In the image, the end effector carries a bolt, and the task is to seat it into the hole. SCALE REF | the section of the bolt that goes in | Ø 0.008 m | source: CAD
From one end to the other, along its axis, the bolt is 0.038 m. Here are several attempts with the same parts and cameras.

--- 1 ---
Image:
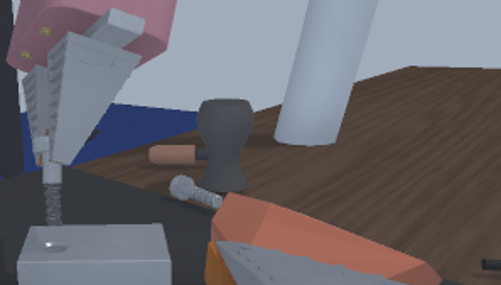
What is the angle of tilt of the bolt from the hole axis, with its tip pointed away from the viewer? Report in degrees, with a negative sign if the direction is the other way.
-19
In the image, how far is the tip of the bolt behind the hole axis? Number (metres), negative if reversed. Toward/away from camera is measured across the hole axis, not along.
0.0000
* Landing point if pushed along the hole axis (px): (55, 247)
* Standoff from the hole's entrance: 0.0089 m

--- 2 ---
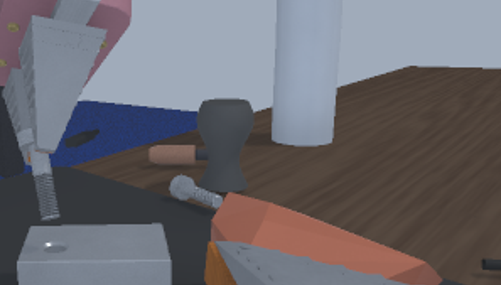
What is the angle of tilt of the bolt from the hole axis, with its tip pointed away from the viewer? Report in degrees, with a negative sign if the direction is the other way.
-27
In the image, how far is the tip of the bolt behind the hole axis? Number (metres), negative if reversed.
-0.0020
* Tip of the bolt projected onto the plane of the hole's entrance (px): (52, 249)
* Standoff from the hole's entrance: 0.0137 m

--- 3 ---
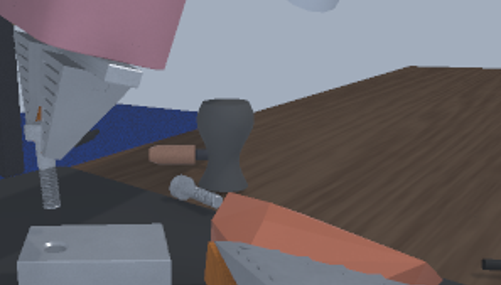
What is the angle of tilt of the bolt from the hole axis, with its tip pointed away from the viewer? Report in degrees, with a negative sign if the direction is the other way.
-4
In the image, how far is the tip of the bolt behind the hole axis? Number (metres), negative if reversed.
+0.0180
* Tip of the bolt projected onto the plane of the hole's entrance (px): (53, 231)
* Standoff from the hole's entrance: 0.0118 m

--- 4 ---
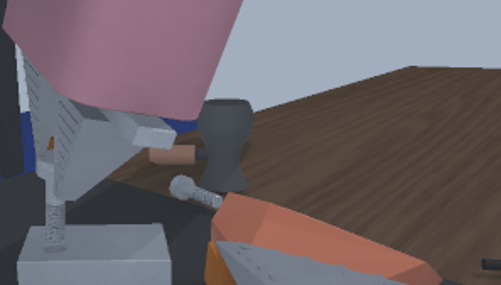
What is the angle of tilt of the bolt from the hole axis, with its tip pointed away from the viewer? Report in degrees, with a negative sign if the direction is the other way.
+12
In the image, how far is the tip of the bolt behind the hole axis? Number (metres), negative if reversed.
-0.0006
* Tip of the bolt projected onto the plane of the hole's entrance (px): (55, 247)
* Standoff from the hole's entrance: 0.0040 m

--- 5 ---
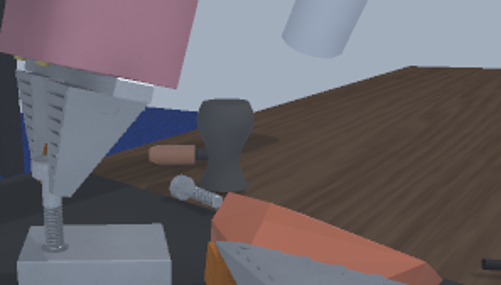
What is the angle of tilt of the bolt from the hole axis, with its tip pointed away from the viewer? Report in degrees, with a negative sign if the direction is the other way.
0
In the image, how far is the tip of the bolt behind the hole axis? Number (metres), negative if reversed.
0.0000
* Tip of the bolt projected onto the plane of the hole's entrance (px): (55, 247)
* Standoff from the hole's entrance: 0.0006 m

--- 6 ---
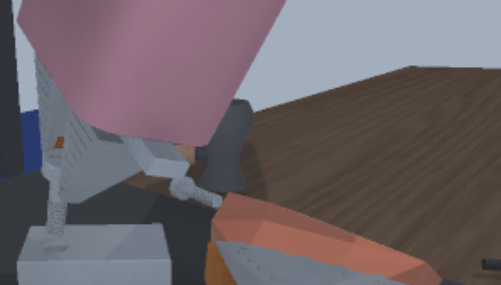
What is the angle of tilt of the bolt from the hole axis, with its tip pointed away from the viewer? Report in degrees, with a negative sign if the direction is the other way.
+21
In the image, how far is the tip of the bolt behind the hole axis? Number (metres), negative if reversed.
+0.0060
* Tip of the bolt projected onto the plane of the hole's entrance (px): (55, 241)
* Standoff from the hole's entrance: 0.0050 m

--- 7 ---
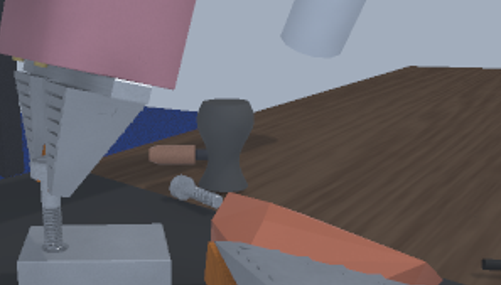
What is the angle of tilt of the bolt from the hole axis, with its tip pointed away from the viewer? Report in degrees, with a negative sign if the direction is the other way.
0
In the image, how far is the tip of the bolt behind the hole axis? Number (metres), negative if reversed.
+0.0006
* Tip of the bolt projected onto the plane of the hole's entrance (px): (54, 246)
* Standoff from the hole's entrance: 0.0002 m

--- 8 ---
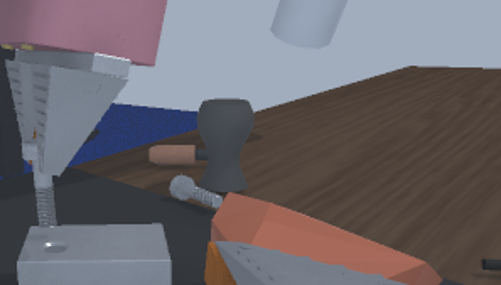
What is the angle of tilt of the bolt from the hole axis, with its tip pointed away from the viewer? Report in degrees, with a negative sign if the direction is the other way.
-1
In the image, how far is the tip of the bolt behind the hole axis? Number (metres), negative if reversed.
+0.0116
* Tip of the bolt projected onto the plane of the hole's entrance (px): (48, 237)
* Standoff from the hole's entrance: 0.0053 m
